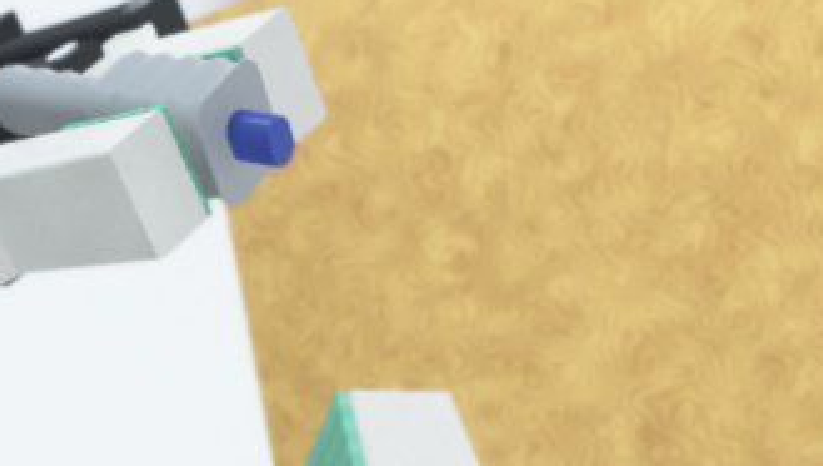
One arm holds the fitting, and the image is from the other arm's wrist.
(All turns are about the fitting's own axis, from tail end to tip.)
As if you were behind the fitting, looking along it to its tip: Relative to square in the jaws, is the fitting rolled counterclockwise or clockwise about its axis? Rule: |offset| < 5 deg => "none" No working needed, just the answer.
clockwise
